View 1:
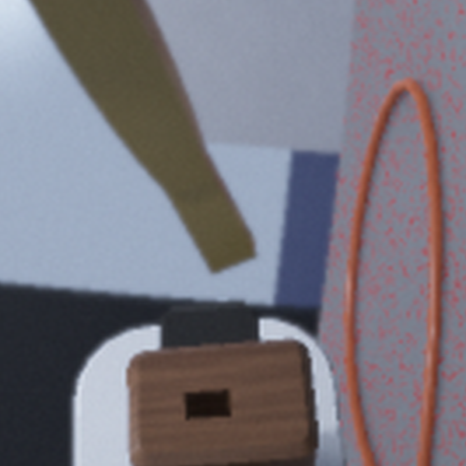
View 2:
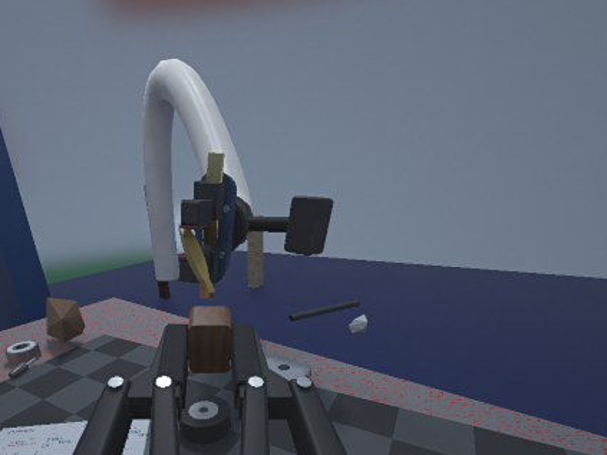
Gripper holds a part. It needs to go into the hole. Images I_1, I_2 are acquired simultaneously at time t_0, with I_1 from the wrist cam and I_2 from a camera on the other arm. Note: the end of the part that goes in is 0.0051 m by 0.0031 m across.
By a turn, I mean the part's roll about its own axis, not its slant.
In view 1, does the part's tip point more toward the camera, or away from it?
away
